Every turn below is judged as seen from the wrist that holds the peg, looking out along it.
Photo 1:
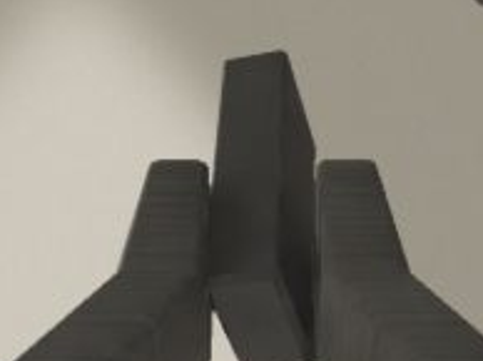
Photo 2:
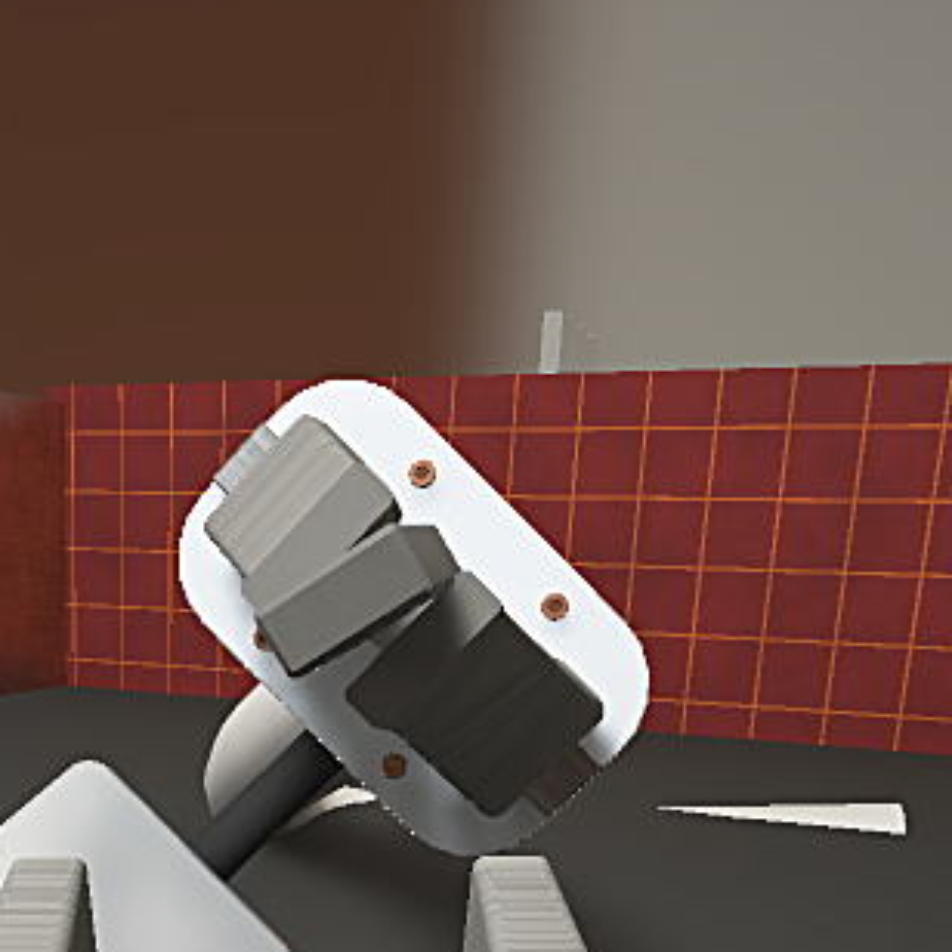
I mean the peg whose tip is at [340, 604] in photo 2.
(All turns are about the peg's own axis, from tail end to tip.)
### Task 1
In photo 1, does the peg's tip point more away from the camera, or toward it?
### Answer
away

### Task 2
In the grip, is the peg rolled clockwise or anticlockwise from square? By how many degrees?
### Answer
anticlockwise, 14 degrees
